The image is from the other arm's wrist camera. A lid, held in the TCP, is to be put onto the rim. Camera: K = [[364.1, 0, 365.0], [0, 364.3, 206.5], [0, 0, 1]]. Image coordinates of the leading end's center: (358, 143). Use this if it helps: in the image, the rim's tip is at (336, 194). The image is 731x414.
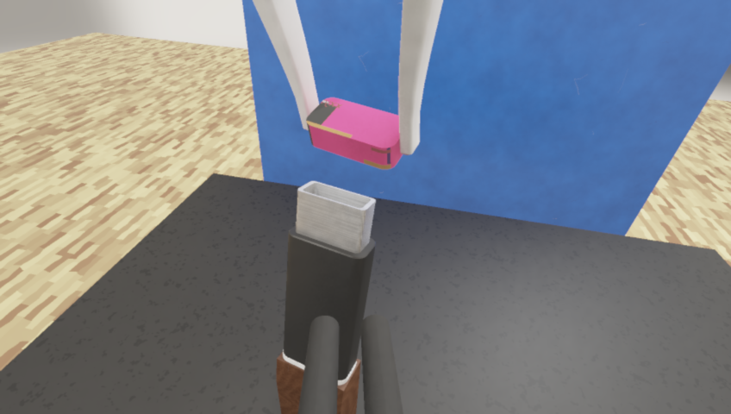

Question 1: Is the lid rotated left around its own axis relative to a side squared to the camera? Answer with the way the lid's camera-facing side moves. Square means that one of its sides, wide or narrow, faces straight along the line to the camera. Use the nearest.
yes

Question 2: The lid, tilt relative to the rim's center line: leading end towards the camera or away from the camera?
away

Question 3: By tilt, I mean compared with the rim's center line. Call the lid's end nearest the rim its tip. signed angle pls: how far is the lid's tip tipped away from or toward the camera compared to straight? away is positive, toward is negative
+26°

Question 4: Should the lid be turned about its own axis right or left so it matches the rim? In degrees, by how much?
right, 4°

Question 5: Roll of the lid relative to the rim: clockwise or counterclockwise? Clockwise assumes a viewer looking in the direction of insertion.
clockwise

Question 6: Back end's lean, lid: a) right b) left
b

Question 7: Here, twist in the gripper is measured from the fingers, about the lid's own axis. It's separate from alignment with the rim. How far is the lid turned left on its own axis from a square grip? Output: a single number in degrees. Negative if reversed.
1
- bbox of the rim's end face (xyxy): [296, 180, 376, 211]
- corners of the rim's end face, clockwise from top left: (296, 189), (312, 180), (376, 199), (364, 211)
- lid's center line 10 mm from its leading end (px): (356, 126)
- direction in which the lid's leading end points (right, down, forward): [0.05, 0.62, 0.78]
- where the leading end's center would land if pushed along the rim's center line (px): (351, 198)
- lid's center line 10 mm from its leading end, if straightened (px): (361, 122)
